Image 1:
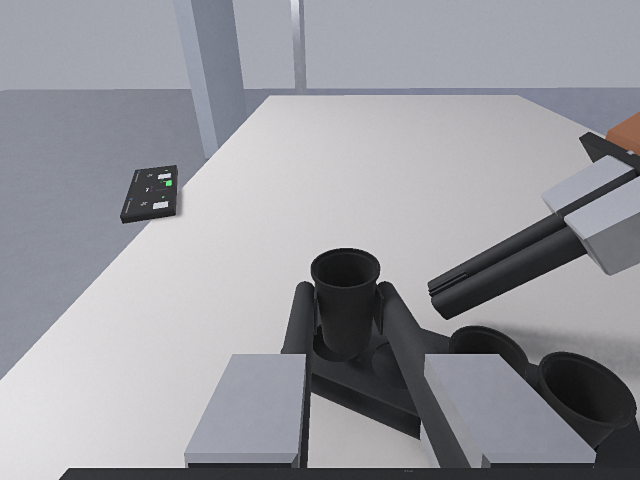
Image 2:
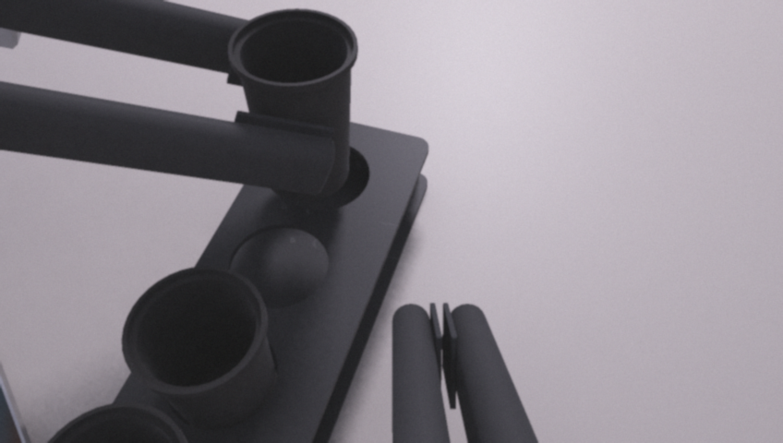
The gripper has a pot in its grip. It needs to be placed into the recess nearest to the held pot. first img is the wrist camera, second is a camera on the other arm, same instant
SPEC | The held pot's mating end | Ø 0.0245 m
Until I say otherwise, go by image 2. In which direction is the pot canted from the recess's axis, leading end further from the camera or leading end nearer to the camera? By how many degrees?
nearer, 3°
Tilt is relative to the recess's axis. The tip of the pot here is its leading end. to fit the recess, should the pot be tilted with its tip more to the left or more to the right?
right
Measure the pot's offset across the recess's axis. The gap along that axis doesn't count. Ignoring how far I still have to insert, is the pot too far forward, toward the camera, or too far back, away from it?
It's too far forward.
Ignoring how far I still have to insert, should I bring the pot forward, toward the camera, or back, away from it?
I should bring it back.
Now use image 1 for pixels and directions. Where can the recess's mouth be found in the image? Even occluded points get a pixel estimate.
[336, 340]
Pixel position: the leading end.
[347, 335]
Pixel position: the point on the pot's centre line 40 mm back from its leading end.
[345, 272]
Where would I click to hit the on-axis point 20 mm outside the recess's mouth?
[337, 313]
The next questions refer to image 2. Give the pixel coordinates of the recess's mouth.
[324, 174]
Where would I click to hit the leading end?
[306, 170]
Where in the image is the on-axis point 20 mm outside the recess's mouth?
[317, 128]
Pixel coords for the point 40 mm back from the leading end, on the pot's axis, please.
[294, 56]
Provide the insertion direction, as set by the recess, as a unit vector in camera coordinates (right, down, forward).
[0.02, 0.60, 0.80]
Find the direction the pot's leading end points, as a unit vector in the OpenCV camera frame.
[-0.02, 0.64, 0.77]
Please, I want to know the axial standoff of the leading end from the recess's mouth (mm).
8.7 mm
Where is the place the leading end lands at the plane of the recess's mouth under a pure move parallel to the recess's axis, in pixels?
[310, 189]
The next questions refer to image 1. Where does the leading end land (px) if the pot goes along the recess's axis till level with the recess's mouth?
[346, 347]
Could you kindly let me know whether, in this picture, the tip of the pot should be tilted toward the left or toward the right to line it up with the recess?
The tip should be tilted toward the left.
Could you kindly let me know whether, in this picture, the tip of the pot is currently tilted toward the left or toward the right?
The tip is tilted toward the right.
